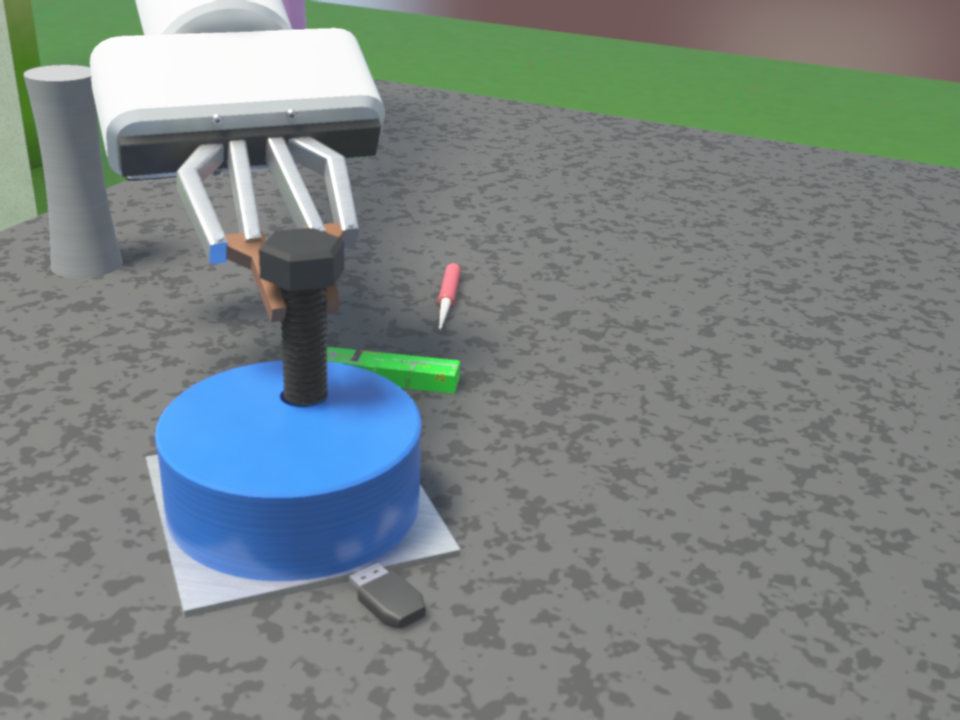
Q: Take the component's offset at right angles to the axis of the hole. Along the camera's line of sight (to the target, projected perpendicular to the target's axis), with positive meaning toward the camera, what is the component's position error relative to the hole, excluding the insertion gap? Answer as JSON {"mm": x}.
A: {"mm": 3}
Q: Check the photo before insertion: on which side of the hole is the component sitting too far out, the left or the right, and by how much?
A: The right, 1 mm
